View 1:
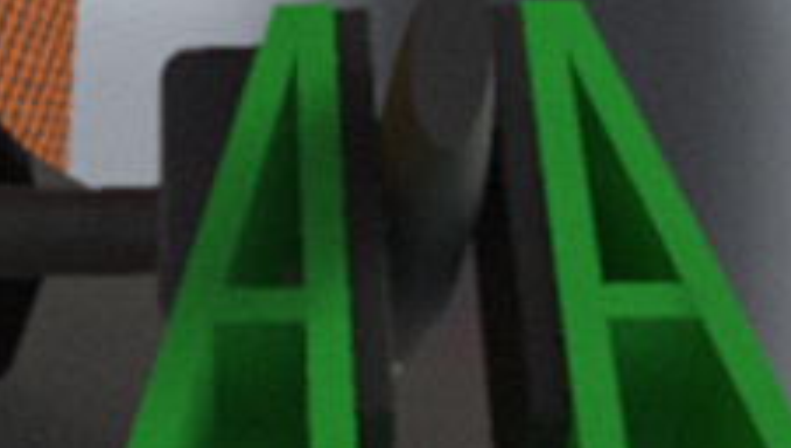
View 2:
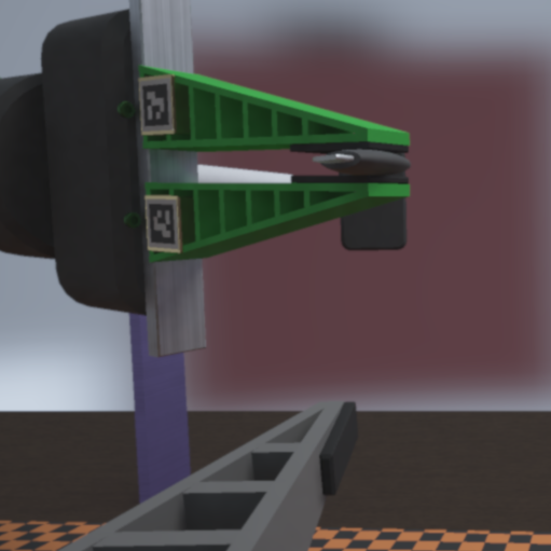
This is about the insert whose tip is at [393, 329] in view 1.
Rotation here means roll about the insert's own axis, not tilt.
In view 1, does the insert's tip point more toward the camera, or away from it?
away

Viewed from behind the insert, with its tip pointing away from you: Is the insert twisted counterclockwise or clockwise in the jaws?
clockwise

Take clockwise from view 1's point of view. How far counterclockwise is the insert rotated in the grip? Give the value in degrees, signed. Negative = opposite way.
-6
